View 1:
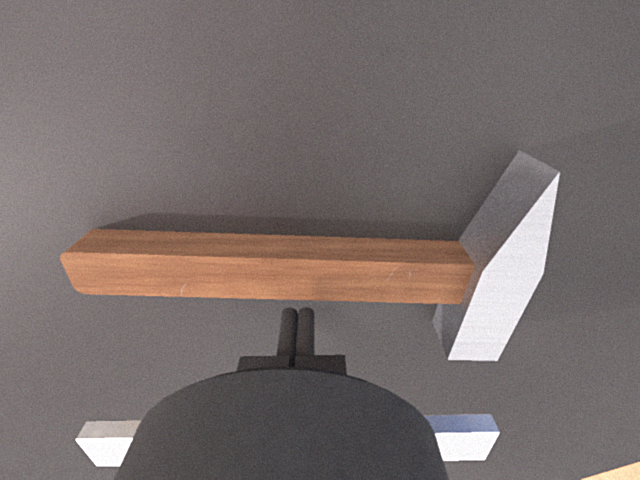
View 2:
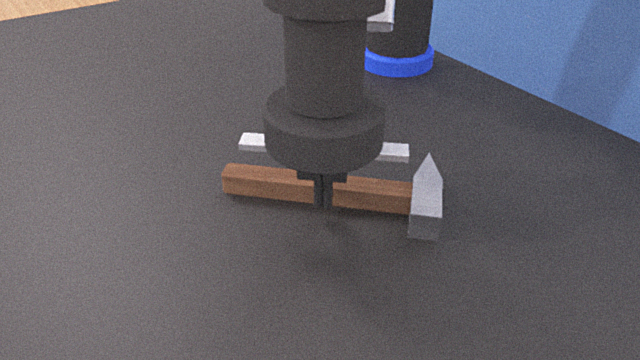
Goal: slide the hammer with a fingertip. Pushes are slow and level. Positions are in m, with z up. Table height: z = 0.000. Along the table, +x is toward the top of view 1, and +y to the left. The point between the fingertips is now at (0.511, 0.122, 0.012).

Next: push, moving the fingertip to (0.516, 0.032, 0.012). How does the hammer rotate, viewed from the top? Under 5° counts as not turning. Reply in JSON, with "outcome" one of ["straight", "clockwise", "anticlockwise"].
{"outcome": "anticlockwise"}

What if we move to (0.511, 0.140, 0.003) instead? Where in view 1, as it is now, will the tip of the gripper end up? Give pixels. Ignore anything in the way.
(259, 303)
